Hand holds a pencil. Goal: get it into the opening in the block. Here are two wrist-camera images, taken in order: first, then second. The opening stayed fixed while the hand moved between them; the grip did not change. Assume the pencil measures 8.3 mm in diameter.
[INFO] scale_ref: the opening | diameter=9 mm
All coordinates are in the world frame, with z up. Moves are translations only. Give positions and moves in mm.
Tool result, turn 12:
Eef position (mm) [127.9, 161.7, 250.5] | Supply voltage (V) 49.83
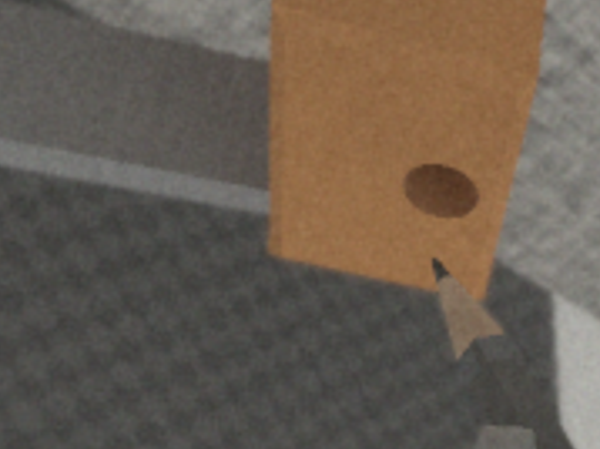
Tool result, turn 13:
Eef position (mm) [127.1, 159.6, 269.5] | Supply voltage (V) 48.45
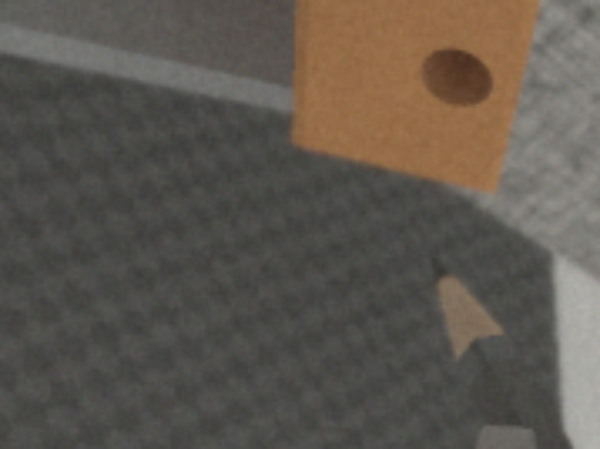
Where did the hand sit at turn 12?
[127.9, 161.7, 250.5]
